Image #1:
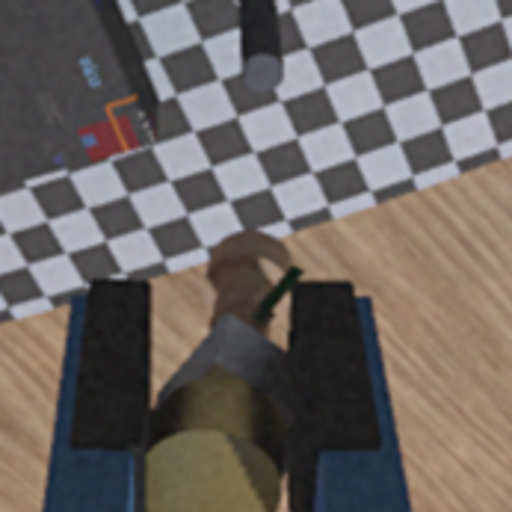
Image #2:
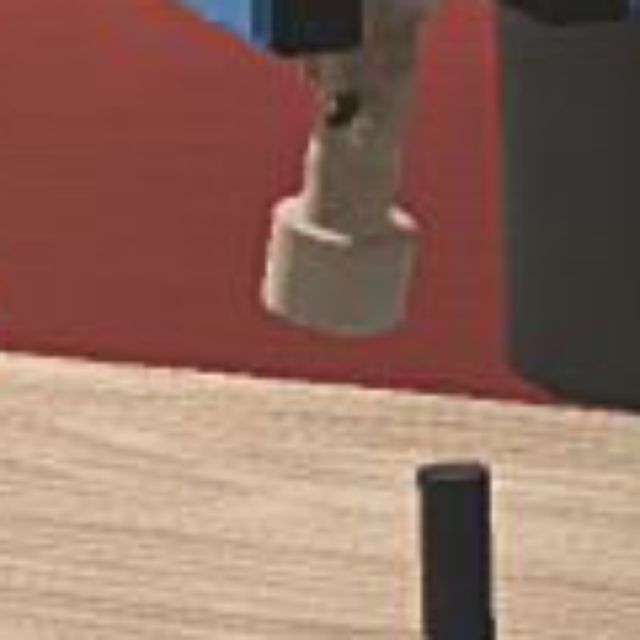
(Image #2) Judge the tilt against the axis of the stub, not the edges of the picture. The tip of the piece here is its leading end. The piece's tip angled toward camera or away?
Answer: away

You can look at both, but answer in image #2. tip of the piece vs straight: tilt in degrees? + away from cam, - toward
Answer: +7°

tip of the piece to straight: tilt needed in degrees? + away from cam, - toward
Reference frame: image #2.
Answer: -7°

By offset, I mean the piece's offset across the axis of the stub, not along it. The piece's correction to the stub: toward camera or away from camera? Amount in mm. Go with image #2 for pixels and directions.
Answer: Toward camera, 26.7 mm.

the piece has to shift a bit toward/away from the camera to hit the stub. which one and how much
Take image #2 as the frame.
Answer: toward, 26.7 mm

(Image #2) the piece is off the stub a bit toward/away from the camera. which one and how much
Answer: away, 26.7 mm

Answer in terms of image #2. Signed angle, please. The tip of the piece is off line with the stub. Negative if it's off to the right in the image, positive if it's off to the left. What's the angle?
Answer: 10°

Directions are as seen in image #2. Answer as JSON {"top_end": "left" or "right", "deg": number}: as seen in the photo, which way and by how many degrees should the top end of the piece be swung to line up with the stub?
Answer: {"top_end": "left", "deg": 10}

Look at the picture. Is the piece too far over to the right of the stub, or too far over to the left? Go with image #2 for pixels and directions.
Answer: left

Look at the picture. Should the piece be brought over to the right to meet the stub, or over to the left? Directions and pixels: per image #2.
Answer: right
